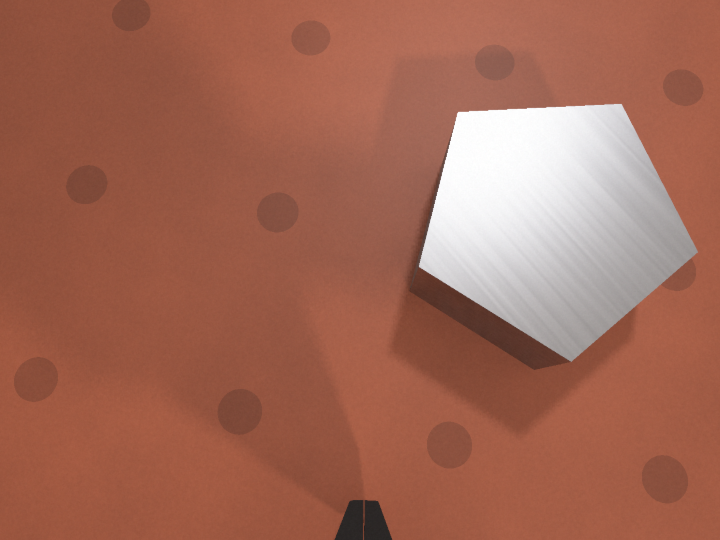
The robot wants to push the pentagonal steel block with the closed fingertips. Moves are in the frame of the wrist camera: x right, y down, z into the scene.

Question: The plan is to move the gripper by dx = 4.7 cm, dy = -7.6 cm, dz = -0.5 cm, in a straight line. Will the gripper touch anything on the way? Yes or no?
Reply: Yes

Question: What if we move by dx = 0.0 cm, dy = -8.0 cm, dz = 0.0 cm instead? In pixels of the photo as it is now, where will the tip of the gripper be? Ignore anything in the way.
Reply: [363, 105]

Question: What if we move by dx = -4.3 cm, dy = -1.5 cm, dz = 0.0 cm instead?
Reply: [140, 441]
